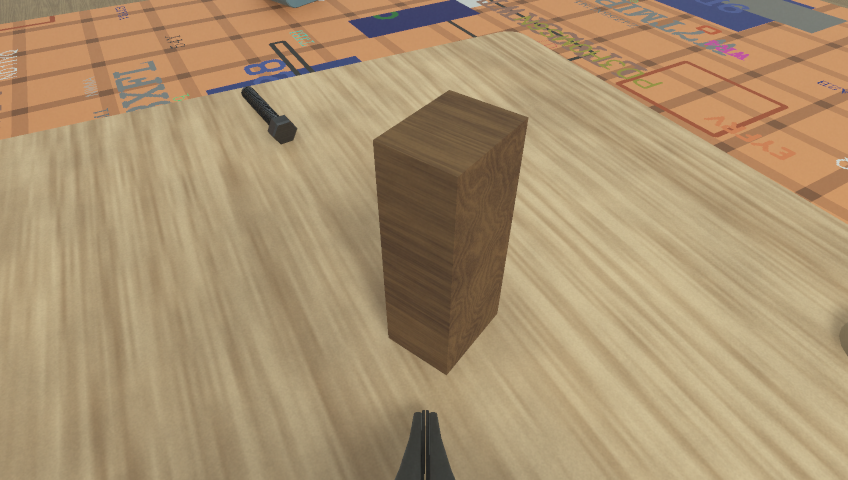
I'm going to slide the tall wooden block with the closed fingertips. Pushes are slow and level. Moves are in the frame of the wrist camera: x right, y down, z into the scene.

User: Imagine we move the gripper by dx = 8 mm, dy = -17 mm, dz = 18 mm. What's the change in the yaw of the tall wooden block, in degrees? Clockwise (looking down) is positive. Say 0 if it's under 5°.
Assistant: -7

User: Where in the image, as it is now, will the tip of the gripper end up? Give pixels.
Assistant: [449, 350]
